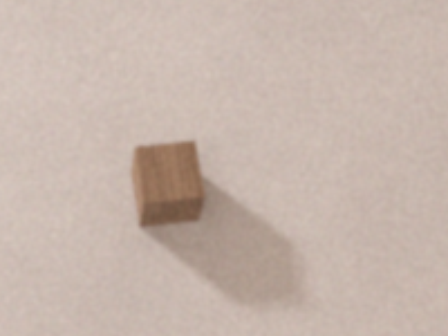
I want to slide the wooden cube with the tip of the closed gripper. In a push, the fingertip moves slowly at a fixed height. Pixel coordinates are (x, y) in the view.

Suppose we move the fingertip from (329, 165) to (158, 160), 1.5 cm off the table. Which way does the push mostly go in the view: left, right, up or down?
left

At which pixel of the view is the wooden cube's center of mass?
(167, 184)

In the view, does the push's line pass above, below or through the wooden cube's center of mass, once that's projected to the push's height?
Above it

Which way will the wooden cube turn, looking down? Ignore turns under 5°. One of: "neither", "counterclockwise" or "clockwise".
counterclockwise
